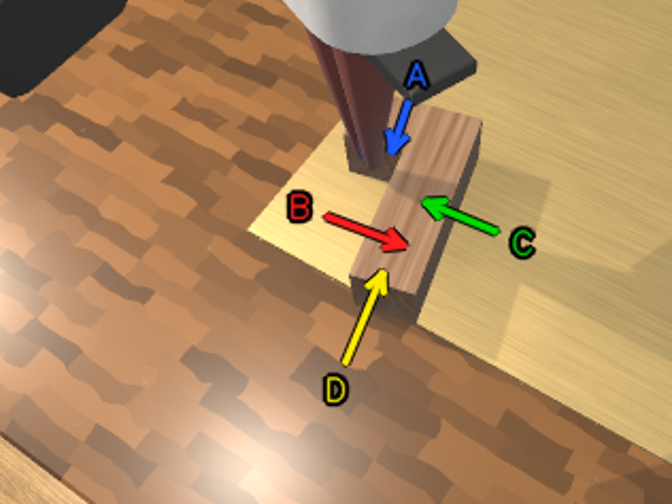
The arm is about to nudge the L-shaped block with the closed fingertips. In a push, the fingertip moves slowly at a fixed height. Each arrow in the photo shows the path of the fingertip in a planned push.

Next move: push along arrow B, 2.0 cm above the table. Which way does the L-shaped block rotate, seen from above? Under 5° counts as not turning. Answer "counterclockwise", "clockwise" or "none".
counterclockwise

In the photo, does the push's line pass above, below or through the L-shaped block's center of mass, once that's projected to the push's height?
Below it

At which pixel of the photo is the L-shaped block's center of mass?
(411, 192)

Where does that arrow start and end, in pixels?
From (327, 216) to (403, 245)
